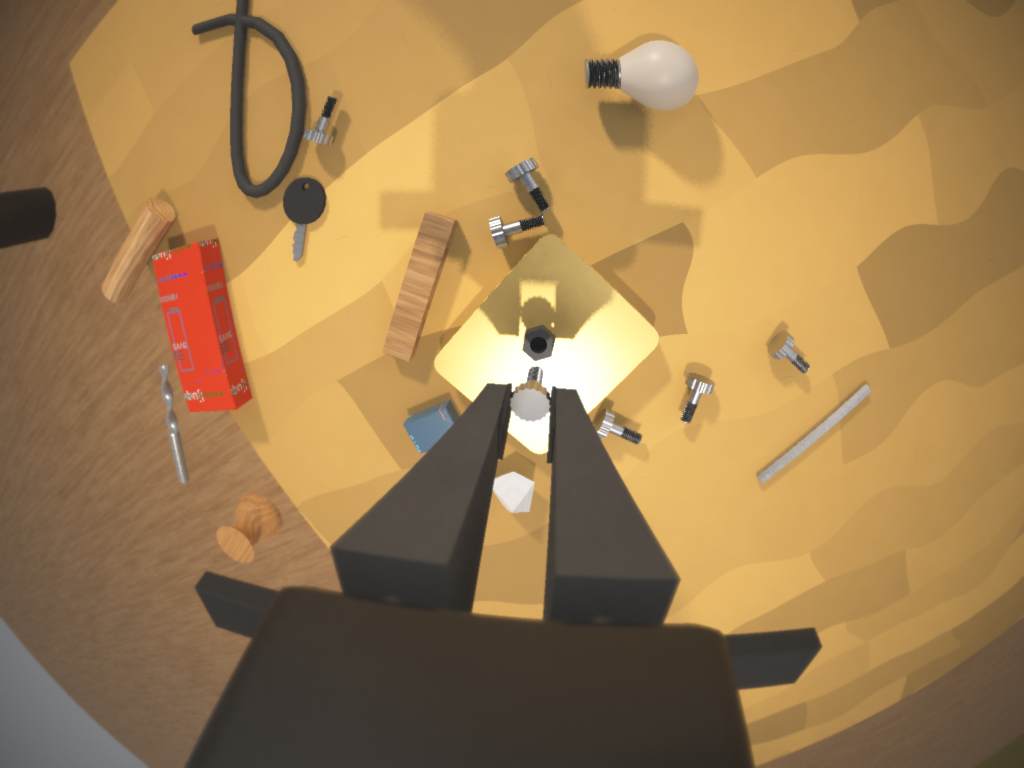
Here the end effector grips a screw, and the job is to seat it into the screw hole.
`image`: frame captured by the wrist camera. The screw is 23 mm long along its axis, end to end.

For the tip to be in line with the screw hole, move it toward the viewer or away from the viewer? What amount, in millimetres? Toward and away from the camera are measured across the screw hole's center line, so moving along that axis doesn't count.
4.5 mm toward

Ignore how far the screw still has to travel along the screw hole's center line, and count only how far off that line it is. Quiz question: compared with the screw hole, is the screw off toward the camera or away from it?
Away from it

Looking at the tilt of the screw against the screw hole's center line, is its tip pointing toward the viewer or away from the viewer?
toward

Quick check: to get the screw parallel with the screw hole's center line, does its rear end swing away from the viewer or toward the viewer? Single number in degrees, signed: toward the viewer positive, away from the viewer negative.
13

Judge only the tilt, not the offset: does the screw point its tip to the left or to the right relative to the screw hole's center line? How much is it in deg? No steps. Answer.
1 degree right

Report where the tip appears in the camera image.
[536, 371]

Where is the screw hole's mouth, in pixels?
[538, 345]

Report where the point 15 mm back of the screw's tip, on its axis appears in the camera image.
[532, 393]

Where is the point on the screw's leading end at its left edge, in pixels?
[528, 370]

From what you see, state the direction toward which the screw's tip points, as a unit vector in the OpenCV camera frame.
[0.13, -0.53, 0.83]

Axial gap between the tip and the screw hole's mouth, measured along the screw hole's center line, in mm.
22.1 mm

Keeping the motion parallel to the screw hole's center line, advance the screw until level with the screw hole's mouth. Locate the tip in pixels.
[538, 355]

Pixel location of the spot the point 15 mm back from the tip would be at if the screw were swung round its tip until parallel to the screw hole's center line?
[534, 385]

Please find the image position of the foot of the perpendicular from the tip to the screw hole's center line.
[536, 360]
